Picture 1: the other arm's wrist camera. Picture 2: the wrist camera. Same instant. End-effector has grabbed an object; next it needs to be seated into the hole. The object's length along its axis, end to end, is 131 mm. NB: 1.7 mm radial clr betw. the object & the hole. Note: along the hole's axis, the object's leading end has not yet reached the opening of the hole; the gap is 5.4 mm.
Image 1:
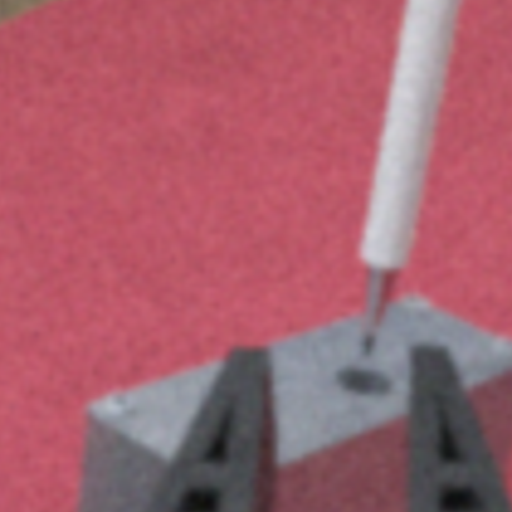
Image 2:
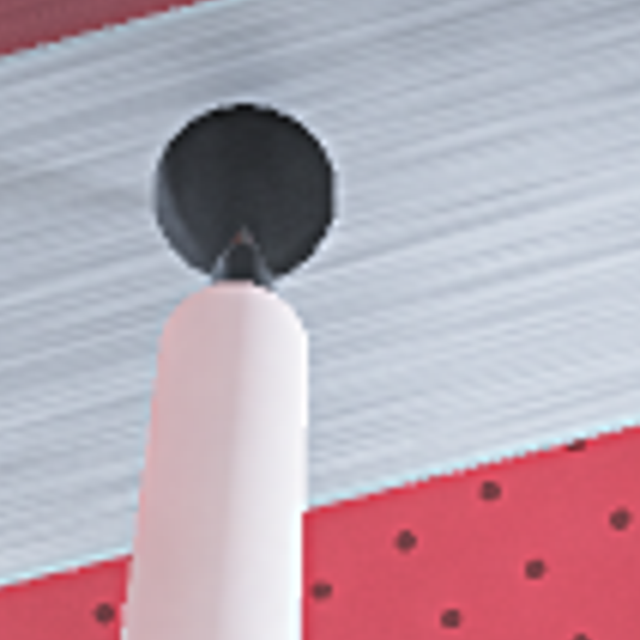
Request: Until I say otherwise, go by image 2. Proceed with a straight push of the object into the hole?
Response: Yes. It's lined up and straight, so slide it straight in.

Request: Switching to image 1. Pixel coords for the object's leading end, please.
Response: [366, 357]

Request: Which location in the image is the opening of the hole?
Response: [365, 381]

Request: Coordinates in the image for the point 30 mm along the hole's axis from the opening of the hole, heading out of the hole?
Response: [388, 254]

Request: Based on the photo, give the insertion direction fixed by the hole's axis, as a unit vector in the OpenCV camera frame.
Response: [-0.17, 0.89, 0.41]

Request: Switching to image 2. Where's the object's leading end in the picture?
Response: [244, 236]

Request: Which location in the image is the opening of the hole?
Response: [244, 195]

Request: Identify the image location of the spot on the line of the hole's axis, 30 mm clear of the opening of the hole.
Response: [233, 347]

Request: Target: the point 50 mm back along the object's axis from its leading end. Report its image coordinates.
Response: [220, 516]

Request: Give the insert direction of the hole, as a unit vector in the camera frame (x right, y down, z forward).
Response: [0.02, -0.49, 0.87]

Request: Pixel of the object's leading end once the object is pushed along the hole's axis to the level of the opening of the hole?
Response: [245, 210]

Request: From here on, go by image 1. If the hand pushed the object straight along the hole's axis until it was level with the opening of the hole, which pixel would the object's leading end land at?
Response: [362, 379]

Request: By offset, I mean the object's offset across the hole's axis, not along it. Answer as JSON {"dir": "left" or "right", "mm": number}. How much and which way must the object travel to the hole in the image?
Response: {"dir": "right", "mm": 0.8}

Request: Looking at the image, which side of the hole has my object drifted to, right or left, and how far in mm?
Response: Left, 0.8 mm

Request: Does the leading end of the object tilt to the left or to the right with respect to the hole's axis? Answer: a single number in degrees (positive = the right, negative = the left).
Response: 0
